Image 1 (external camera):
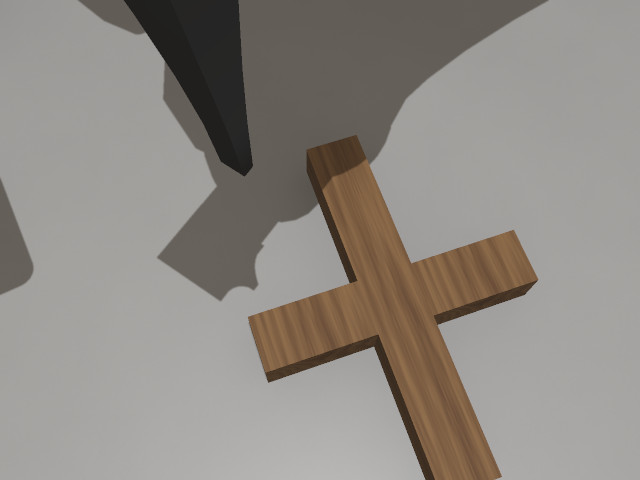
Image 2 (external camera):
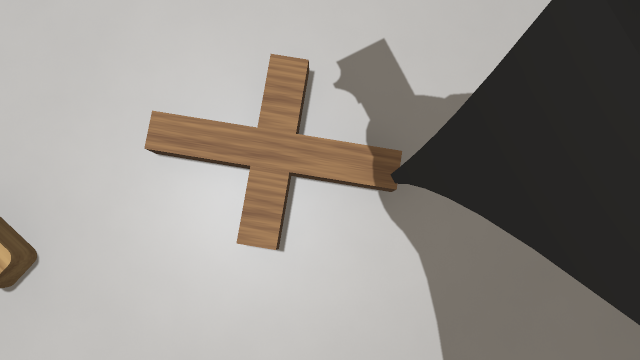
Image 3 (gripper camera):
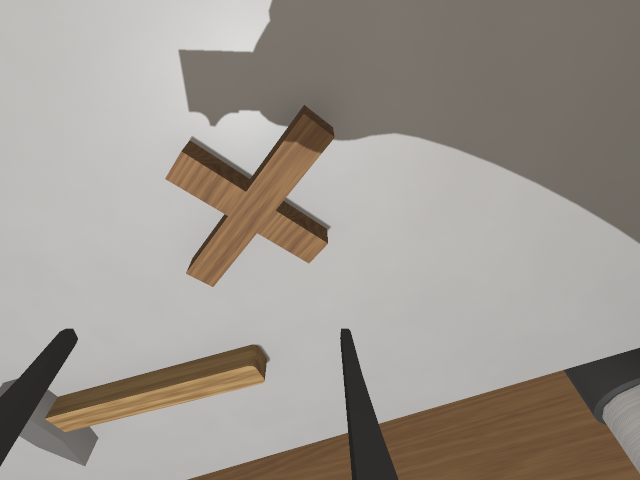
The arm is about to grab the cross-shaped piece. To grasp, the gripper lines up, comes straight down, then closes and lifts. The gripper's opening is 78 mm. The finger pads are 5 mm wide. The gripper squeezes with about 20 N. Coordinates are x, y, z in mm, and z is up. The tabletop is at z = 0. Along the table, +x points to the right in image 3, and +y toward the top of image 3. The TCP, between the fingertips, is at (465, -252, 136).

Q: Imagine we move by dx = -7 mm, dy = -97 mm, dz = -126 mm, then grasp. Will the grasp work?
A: No
